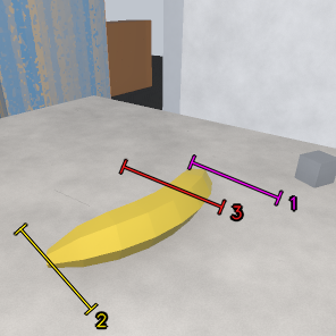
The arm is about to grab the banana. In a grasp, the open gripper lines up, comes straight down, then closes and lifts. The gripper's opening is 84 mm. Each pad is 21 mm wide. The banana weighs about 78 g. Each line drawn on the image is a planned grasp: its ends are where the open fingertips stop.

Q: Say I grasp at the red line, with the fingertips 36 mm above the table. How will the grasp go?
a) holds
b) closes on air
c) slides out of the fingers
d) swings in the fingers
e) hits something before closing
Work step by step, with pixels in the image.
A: Open fingertips: (123, 166) and (221, 207)
Way in: clear.
Between the pads: nothing. They close 8 mm short of it.
Answer: b
